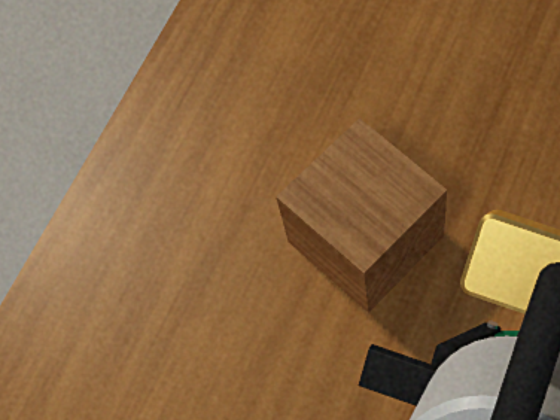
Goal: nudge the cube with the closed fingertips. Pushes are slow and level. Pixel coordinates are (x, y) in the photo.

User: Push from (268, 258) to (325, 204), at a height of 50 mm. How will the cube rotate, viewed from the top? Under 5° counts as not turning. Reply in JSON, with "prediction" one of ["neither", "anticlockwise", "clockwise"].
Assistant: {"prediction": "clockwise"}
